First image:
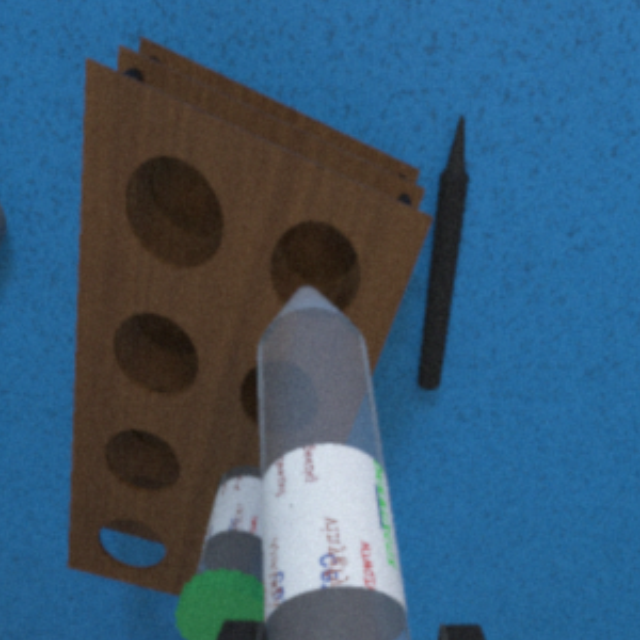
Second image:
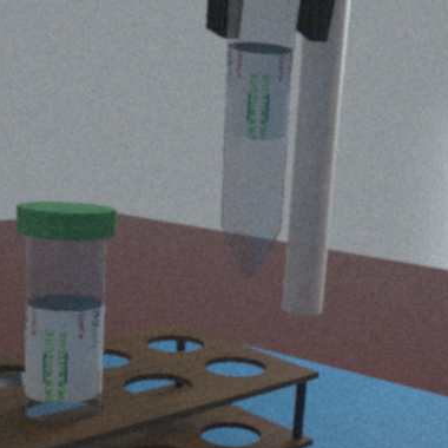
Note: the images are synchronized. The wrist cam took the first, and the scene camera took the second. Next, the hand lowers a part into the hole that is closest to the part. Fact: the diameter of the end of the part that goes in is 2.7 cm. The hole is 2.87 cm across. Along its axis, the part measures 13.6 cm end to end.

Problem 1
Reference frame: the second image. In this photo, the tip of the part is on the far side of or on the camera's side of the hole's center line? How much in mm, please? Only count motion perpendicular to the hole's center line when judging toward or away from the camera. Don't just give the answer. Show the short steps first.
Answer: The second image: tip at [248, 274], hole at [235, 365]
The first image: tip at [307, 299], hole at [315, 274]
Let g be the gap along the axis, d the offset away from the second image's camera, and s the offset to the right in the second image
s ≈ 3.2 mm
In the second image it looks 42.1 mm out along the axis: 0.95 g + 0.31 d = 42.1
In the first image it looks 6.0 mm out along the axis: 0.3 g - 0.76 d - 0.57 s = 6.0
Solving: g = 42.2 mm, d = 6.4 mm
=> 6.4 mm to the far side
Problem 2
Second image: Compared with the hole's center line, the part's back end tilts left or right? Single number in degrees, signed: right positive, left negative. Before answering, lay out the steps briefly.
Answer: Tip at [248, 274]
50 mm back along its center line: [254, 170]
If it were straight, that would be at [256, 165]
The difference has a component of 1.8 px left
At about 2.29 px/mm, that's 1.8 / 2.29 = 0.8 mm
Its back end leans asin(0.8 / 50) = 1° that way, so its tip points right
=> -1
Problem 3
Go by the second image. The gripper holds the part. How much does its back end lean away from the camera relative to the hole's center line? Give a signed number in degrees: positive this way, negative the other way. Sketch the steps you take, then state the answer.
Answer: If it were straight, the part would be seen about 79° from end-on
It's seen about 64° from end-on
Its back end leans 79 - 64 = 15° towards the camera, so its tip points away from the camera
=> -15
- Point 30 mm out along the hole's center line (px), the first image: [310, 310]
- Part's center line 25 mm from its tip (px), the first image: [312, 361]
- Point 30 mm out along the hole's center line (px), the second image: [239, 303]
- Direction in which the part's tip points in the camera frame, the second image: [-0.09, 0.89, 0.44]
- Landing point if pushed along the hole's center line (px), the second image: [242, 362]
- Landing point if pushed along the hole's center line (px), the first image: [314, 248]
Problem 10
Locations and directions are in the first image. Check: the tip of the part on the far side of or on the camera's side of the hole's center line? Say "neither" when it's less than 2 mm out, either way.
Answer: Camera's side
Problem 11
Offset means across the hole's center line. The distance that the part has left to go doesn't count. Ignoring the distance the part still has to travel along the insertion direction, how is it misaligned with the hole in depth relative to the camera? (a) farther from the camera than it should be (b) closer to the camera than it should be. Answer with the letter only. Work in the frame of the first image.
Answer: b
